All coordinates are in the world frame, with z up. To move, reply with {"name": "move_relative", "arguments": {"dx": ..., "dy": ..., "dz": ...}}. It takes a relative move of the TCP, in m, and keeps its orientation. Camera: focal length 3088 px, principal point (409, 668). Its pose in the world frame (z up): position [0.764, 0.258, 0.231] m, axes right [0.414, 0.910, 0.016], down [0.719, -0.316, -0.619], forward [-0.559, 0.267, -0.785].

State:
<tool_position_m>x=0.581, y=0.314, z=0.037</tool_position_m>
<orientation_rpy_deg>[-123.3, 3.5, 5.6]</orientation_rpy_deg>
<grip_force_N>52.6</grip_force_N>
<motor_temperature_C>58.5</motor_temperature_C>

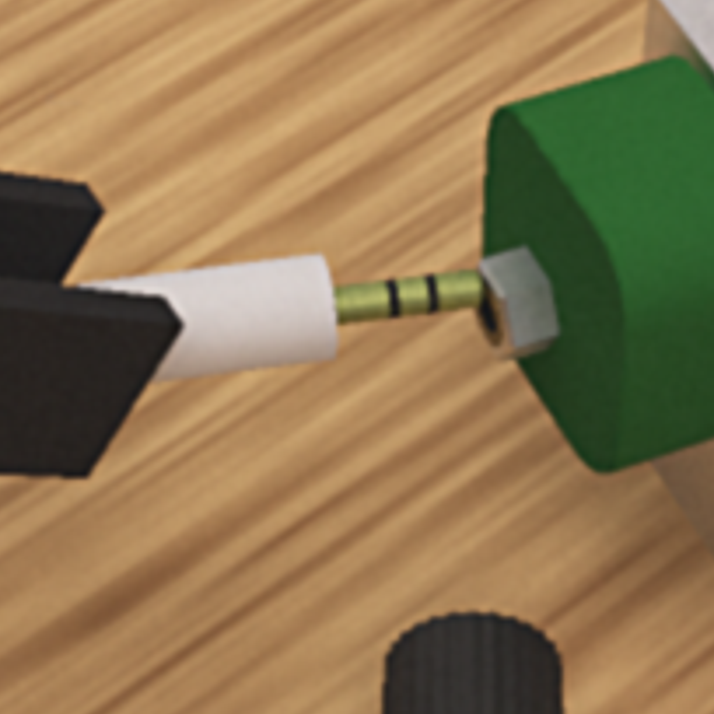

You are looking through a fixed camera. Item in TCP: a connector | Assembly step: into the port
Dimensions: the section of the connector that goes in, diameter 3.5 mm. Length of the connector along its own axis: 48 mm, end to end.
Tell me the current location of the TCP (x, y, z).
x=0.581, y=0.314, z=0.037

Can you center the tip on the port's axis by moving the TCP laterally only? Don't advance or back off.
{"name": "move_relative", "arguments": {"dx": 0.001, "dy": 0.000, "dz": -0.003}}
